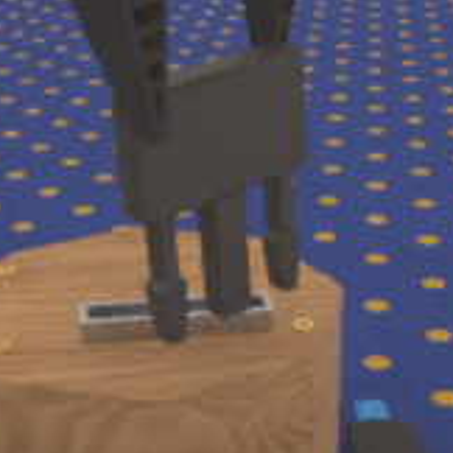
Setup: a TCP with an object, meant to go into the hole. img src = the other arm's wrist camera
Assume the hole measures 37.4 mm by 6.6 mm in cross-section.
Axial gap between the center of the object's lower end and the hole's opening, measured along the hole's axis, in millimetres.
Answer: 5 mm
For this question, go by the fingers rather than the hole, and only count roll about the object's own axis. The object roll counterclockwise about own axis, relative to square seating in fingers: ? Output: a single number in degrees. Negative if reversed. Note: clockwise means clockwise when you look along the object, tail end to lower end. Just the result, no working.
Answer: -19
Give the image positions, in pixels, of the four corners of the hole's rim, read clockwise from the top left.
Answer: [86, 305], [261, 294], [266, 307], [87, 319]
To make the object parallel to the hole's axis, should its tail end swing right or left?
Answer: right
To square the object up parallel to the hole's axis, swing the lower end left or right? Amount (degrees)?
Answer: left, 3°
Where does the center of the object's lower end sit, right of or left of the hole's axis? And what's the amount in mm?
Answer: right, 11 mm
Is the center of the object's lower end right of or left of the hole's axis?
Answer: right
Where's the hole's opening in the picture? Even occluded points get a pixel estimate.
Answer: [176, 306]
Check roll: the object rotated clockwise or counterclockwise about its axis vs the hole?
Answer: counterclockwise
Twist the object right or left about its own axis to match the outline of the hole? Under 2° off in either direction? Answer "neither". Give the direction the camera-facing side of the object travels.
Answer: left
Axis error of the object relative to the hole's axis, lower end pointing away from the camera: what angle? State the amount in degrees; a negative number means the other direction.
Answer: 2
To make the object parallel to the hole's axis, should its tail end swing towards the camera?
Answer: no
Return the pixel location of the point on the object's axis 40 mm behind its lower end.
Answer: [214, 118]
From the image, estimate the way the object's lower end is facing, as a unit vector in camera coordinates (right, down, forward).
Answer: [0.06, 0.90, 0.44]
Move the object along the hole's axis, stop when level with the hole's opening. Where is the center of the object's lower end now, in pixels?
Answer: [229, 334]
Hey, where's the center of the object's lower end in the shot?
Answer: [229, 310]
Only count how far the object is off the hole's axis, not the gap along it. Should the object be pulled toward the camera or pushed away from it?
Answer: pushed
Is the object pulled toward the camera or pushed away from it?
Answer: pulled
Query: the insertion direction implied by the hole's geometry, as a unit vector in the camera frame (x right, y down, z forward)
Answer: [0.01, 0.92, 0.40]
